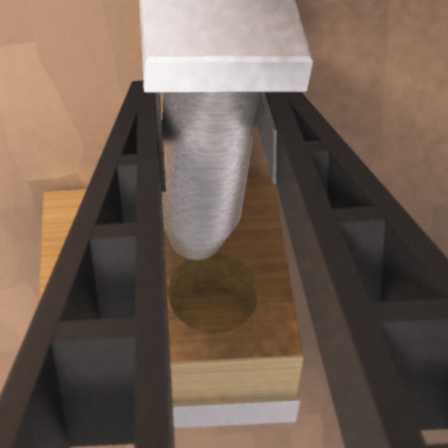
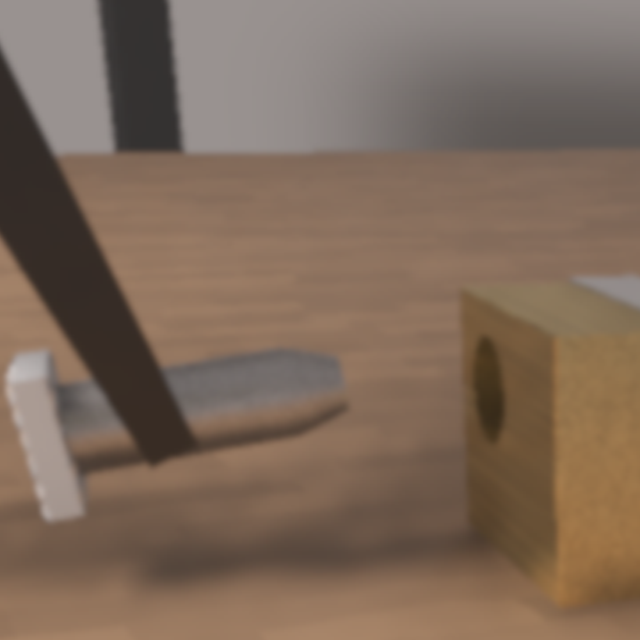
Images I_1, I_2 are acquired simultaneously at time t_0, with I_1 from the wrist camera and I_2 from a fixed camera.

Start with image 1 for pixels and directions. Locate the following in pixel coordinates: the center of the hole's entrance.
(212, 291)

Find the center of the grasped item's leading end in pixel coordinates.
(195, 240)

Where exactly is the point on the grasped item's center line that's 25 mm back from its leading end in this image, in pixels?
(206, 141)

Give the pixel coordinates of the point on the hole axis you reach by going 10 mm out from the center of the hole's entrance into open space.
(212, 267)

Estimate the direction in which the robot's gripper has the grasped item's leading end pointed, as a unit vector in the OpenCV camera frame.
[0.00, 0.72, 0.69]

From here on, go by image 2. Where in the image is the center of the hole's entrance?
(488, 390)

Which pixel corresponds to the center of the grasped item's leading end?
(343, 383)

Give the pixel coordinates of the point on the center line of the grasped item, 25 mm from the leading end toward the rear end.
(191, 409)

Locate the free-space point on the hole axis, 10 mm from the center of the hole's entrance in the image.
(433, 393)

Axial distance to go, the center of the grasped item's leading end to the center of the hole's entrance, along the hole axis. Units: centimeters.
2.62 cm

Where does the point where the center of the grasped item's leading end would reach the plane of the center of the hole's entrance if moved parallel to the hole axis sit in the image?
(493, 375)

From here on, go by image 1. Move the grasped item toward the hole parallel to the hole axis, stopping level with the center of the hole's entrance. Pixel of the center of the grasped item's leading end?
(198, 306)

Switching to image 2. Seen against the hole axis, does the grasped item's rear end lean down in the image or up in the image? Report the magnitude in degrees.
7 degrees down

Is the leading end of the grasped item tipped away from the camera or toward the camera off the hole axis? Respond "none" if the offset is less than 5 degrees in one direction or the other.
Toward

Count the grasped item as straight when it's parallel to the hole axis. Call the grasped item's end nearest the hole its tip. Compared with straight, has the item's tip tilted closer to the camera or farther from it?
Closer to the camera.

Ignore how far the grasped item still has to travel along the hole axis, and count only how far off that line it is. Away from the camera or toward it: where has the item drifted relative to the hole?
Toward it

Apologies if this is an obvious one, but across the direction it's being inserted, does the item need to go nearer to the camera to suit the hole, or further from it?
further

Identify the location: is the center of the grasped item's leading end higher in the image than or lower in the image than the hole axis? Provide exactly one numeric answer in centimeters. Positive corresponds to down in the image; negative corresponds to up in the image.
-0.24
